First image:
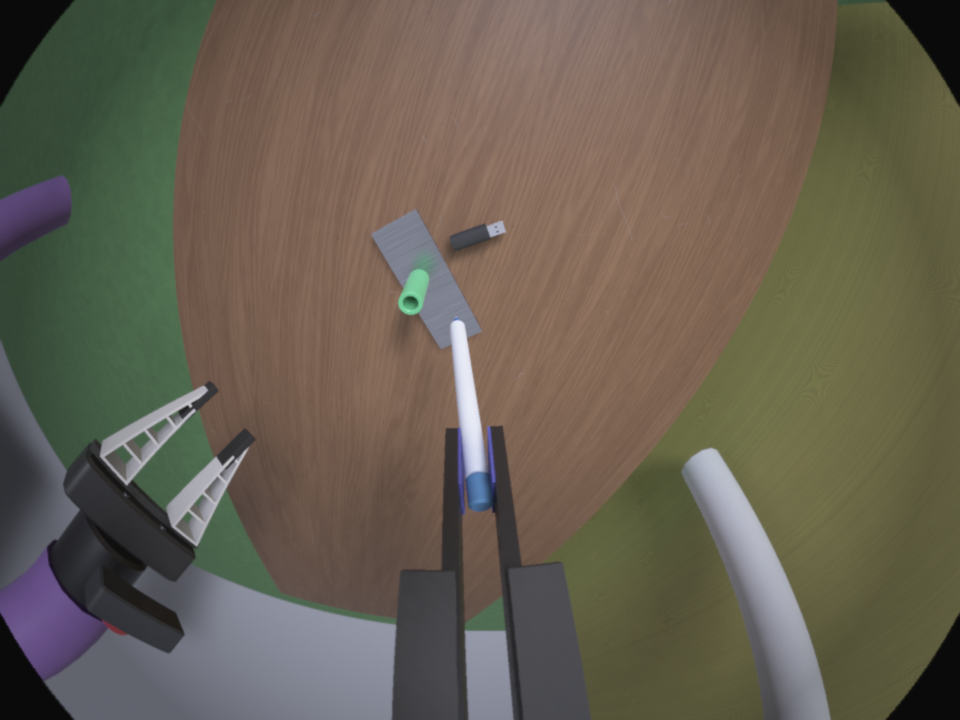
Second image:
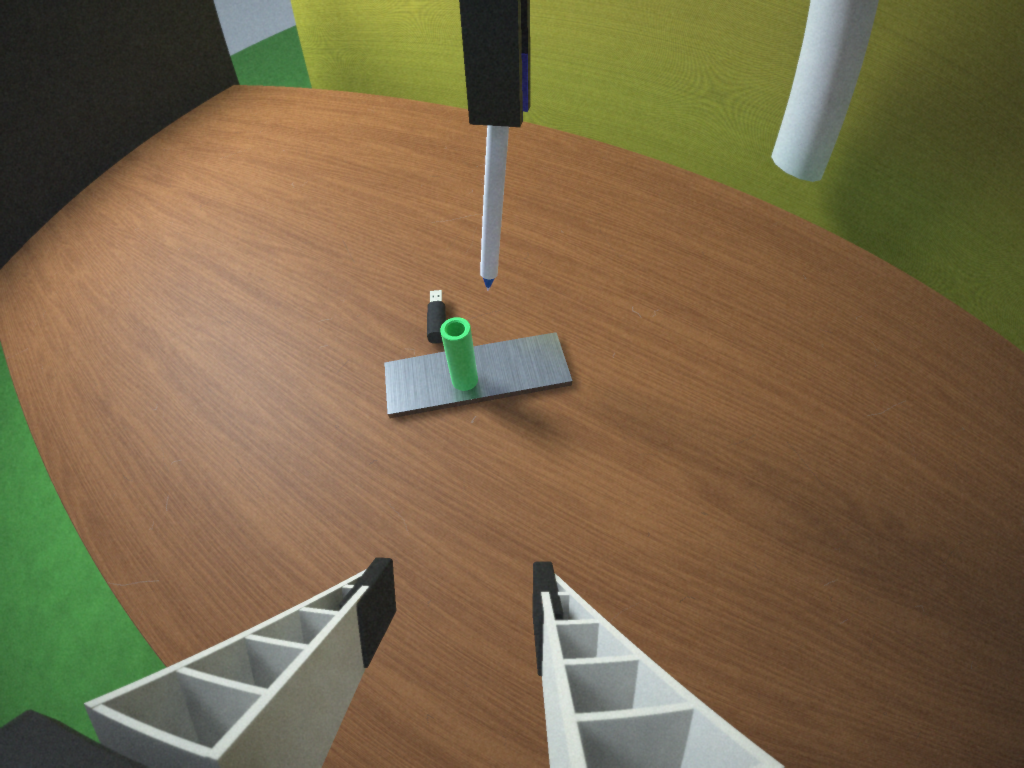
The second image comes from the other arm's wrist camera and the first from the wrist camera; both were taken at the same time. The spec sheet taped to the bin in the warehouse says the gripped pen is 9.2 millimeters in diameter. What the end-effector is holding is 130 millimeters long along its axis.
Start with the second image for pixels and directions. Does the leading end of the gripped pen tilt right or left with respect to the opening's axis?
Left

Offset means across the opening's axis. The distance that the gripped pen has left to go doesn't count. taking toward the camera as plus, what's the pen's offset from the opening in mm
-23.0 mm

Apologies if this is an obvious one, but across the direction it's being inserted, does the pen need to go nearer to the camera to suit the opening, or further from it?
nearer

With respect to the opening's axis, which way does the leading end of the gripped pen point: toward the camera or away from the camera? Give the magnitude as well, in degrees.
Toward, 2°

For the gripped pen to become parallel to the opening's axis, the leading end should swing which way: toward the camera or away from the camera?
Away
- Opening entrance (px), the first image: [410, 303]
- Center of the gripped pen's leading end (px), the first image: [456, 317]
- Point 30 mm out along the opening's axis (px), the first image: [403, 325]
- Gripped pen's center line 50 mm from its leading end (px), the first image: [462, 366]
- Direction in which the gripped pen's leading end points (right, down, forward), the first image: [-0.12, -0.61, 0.78]
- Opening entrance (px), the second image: [455, 328]
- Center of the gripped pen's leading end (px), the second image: [488, 290]
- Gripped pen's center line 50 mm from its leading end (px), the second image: [492, 213]
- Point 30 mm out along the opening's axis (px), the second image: [448, 287]
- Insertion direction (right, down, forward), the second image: [0.02, 0.55, 0.83]
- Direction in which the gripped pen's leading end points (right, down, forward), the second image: [-0.08, 0.59, 0.80]
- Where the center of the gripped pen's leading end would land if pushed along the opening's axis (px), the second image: [488, 292]
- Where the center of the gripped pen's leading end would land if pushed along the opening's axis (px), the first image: [456, 316]

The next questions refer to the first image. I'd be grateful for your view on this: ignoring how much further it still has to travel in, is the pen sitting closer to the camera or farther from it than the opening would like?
farther
